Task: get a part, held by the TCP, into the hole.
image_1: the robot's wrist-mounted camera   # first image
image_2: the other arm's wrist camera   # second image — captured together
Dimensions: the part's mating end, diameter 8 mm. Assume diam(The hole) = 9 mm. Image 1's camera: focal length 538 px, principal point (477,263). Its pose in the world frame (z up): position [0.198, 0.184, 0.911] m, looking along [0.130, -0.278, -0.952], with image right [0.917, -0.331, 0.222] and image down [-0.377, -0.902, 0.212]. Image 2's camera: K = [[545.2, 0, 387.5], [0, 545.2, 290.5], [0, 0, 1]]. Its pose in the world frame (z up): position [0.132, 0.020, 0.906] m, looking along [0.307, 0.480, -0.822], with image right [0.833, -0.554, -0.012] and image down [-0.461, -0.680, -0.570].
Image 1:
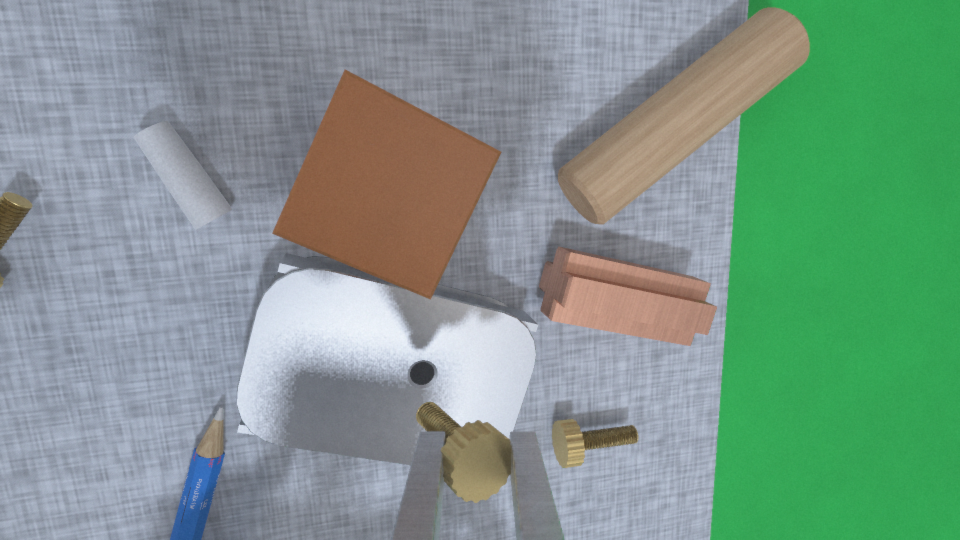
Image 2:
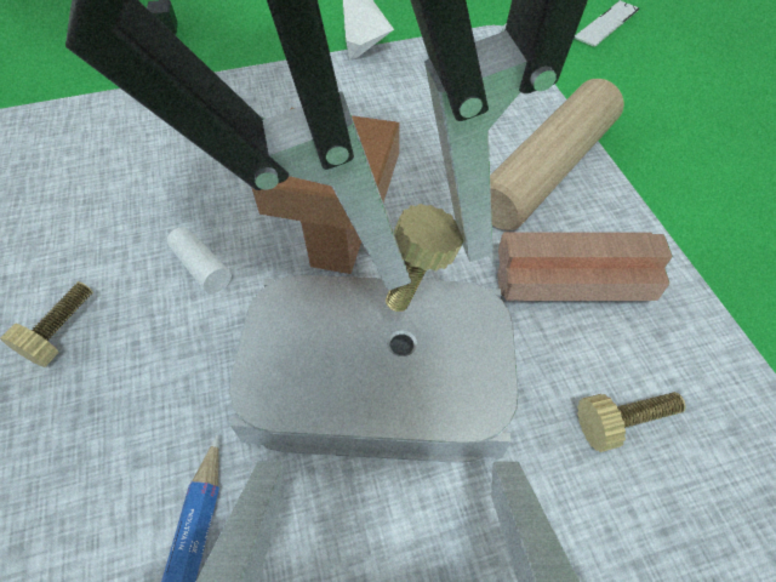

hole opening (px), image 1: (422,374)
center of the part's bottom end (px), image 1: (427,413)
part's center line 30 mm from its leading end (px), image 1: (475,459)
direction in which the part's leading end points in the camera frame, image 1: [-0.50, -0.17, 0.85]
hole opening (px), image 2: (401,343)
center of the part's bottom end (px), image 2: (396,302)
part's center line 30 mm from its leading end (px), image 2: (427,239)
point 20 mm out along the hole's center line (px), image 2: (402,314)
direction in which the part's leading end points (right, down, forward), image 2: [-0.28, 0.62, 0.73]
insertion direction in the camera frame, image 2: [0.01, 0.57, 0.82]
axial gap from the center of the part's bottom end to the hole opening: 28 mm
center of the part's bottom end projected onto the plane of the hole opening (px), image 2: (396,345)
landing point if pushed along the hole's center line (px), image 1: (416,375)
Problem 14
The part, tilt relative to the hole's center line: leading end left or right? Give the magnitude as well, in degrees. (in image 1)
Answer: left, 17°
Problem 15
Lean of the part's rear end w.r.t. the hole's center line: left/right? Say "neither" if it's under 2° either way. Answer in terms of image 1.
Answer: right
